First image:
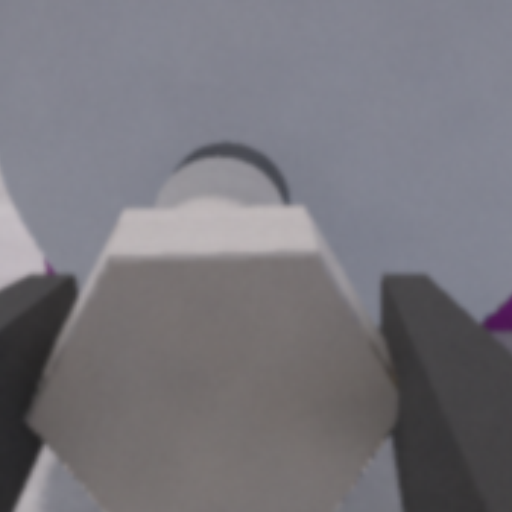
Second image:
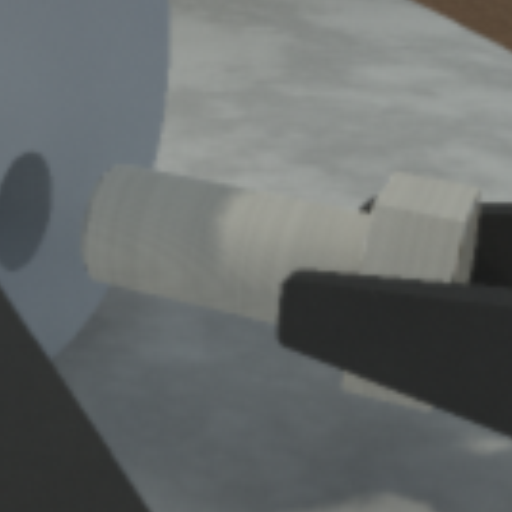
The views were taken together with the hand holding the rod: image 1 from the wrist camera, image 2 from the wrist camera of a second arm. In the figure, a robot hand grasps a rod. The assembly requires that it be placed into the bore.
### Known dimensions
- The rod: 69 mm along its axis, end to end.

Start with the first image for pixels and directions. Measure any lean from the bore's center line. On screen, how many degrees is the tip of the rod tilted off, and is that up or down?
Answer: 2.0°, up
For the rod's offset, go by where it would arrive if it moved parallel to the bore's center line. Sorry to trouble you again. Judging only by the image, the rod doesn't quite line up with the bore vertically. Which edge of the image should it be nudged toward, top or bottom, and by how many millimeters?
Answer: Bottom, 2 mm
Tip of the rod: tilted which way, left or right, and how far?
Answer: 3.7° to the left
